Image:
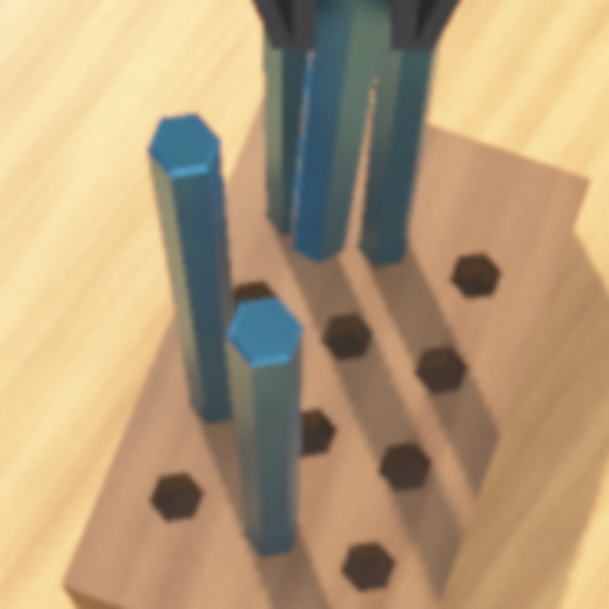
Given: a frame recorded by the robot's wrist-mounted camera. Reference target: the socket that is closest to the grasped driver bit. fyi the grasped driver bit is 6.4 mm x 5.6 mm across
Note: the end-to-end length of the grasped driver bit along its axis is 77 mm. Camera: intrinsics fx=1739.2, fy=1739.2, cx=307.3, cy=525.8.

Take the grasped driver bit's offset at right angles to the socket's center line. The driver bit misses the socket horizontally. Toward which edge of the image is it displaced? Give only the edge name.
left
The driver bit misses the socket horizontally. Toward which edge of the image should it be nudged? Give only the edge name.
right
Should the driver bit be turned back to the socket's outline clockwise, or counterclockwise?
clockwise
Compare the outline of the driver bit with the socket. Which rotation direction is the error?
Counterclockwise
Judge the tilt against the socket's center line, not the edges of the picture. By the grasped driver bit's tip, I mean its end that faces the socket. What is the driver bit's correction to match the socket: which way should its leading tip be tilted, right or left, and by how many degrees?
Right, 2 degrees
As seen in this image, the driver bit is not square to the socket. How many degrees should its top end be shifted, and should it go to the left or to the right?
2 degrees, to the left
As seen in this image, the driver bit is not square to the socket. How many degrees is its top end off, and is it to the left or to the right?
2 degrees, to the right
